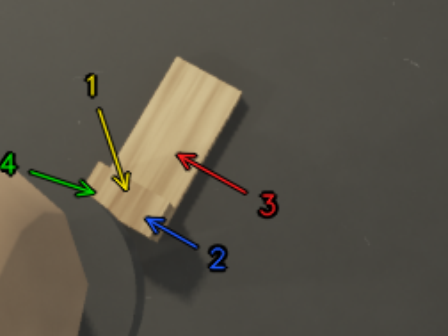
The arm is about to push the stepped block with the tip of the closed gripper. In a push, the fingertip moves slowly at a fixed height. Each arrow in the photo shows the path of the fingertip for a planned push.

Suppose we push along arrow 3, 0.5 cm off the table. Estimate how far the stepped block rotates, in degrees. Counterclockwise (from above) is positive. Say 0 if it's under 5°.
20
